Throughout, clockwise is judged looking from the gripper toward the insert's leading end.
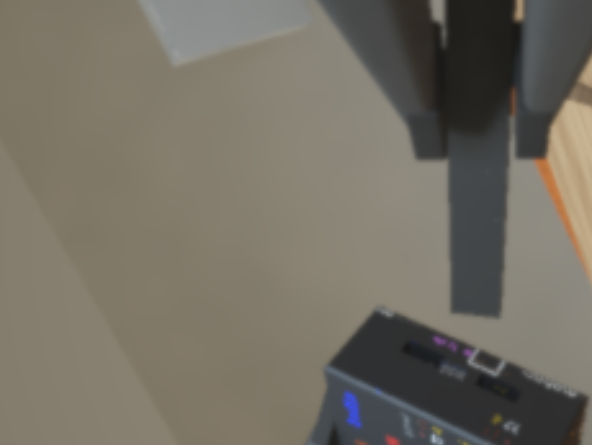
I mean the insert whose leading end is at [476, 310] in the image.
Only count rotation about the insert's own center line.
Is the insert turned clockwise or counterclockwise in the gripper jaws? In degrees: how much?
clockwise, 7.7 deg

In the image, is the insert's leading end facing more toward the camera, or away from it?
away
